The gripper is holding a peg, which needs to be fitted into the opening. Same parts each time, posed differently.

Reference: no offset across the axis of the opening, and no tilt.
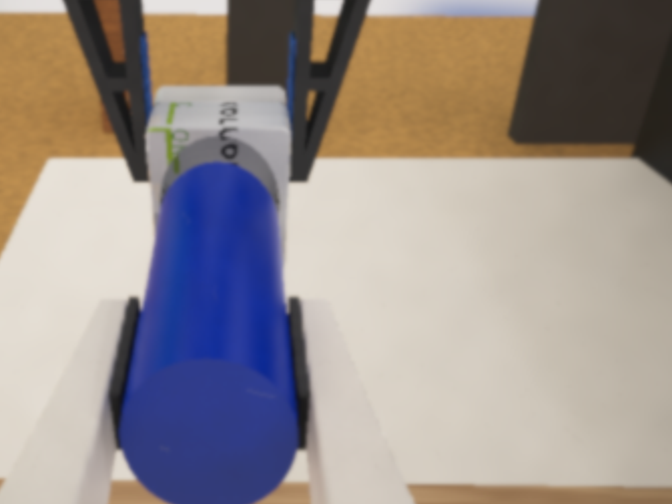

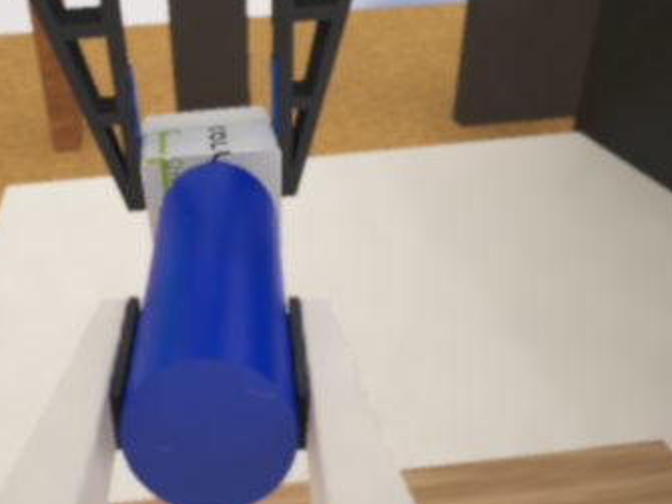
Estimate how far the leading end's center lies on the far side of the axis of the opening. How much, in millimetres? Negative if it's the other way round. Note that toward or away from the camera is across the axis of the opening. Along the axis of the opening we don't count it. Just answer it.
-7

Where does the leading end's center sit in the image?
(218, 231)

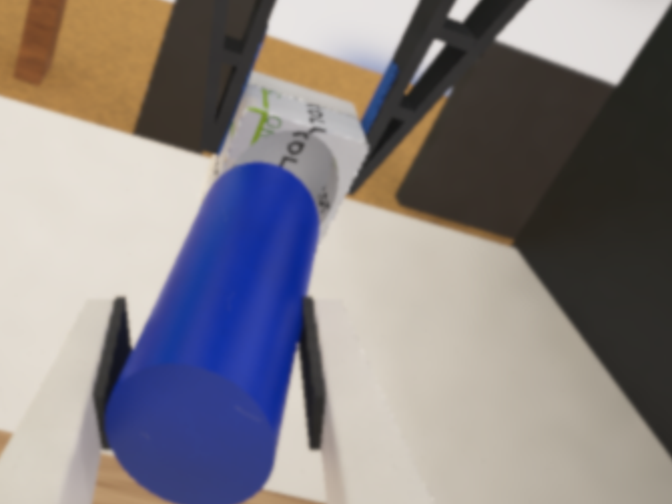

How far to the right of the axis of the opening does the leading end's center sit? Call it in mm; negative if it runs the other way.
-6

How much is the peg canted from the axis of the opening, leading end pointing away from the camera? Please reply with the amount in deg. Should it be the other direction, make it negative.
-1

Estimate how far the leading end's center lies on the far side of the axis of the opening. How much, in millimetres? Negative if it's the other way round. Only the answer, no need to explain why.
-5

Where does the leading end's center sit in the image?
(257, 230)

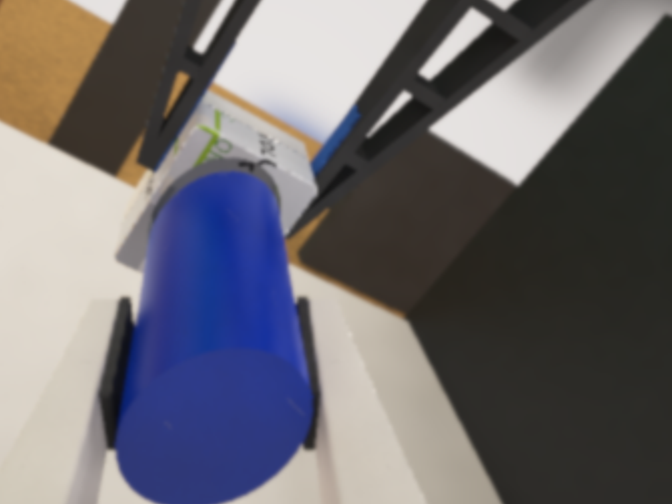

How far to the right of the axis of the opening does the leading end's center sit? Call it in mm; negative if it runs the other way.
0

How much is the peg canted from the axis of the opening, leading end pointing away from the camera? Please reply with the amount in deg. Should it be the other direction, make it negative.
1

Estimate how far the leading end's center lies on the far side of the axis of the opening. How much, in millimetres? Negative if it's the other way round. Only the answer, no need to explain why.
0

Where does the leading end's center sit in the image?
(213, 238)
